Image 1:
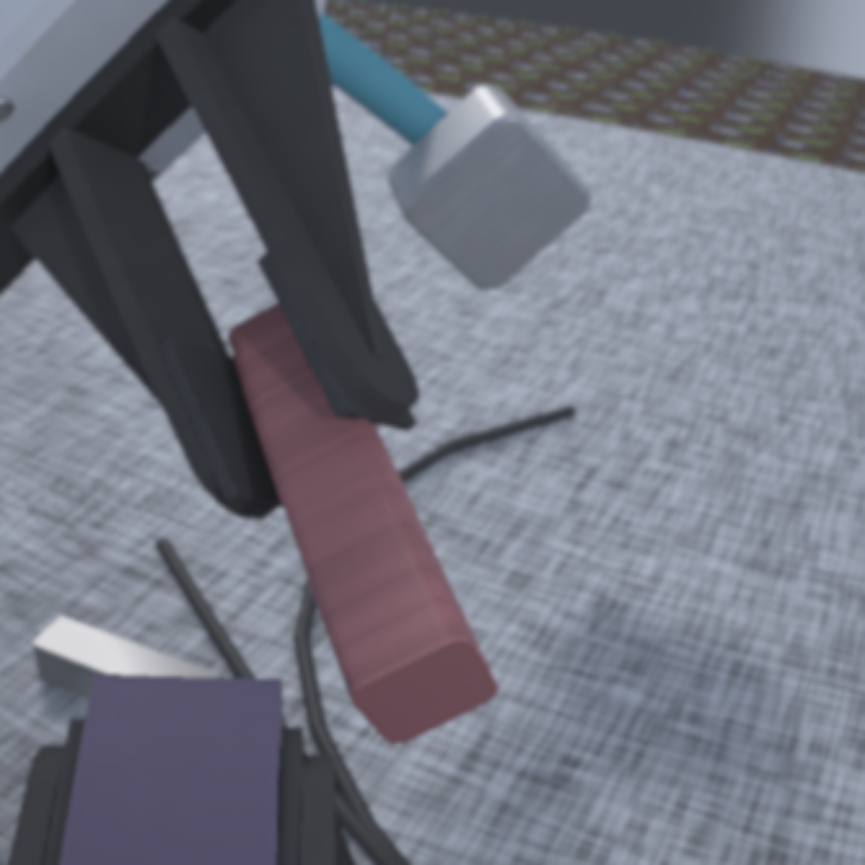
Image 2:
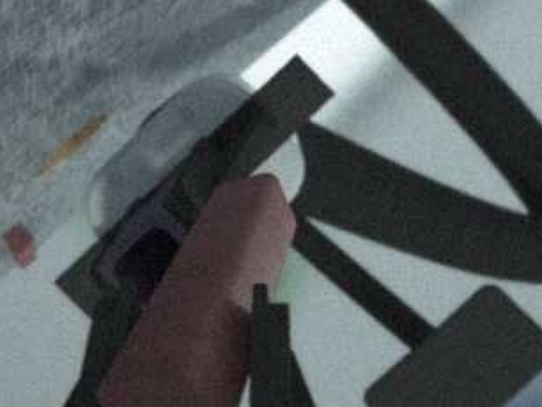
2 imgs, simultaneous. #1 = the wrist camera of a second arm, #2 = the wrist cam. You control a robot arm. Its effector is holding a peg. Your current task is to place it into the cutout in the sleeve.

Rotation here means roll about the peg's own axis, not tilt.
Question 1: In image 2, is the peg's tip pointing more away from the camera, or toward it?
Away
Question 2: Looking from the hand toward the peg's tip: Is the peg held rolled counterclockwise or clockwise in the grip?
Counterclockwise
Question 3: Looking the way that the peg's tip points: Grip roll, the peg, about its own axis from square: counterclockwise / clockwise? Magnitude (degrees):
Counterclockwise, 21°
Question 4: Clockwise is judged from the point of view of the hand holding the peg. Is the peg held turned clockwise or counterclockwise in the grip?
Counterclockwise
